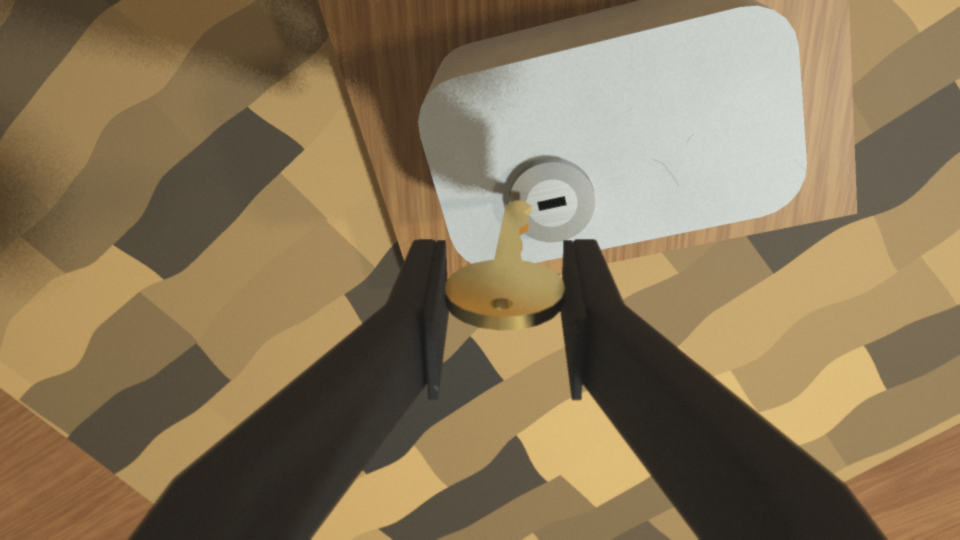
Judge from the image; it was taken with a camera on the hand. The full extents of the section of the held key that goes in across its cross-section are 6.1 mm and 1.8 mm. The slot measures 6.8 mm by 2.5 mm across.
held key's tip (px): (519, 204)
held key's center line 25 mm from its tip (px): (511, 250)
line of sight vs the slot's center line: 22.4 degrees
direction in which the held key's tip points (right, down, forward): [0.11, -0.46, 0.88]
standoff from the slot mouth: 2.2 mm
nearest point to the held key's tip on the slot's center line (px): (552, 207)
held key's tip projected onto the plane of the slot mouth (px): (519, 200)
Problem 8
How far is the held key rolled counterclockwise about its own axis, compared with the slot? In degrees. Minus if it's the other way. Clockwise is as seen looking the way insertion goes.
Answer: -13.5
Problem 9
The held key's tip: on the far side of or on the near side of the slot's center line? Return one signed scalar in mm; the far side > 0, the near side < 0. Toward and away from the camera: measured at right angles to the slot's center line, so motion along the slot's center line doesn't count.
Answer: -1.0
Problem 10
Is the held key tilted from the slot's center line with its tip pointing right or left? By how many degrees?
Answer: 3.3 degrees right
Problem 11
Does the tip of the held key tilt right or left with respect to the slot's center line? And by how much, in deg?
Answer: 3.3 degrees right
